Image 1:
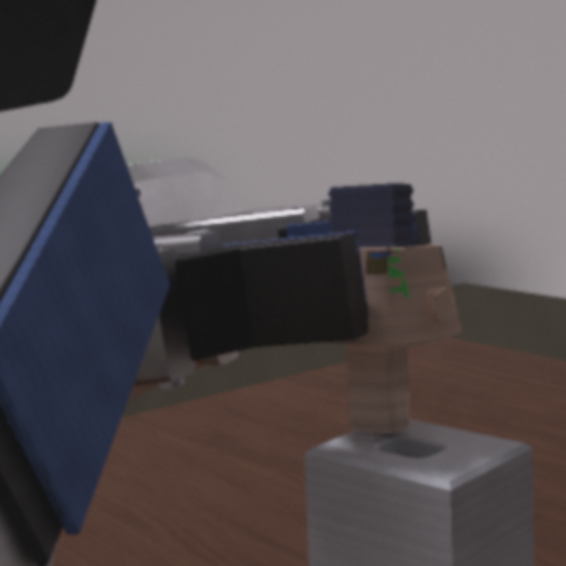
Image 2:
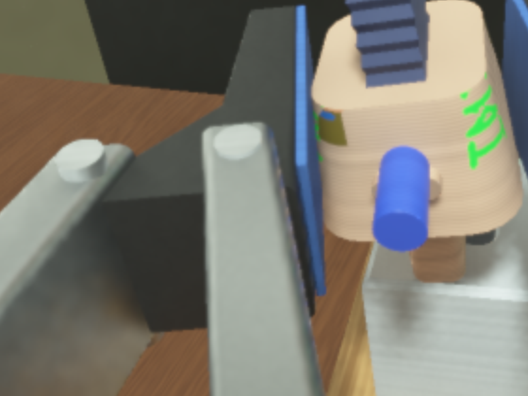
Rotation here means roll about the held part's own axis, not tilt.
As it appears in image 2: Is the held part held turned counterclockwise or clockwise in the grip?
Clockwise
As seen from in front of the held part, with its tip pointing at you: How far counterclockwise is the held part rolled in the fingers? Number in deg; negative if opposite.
9
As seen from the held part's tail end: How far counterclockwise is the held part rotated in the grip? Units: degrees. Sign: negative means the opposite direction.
-9
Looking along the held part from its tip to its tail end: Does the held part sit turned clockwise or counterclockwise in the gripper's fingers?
Counterclockwise
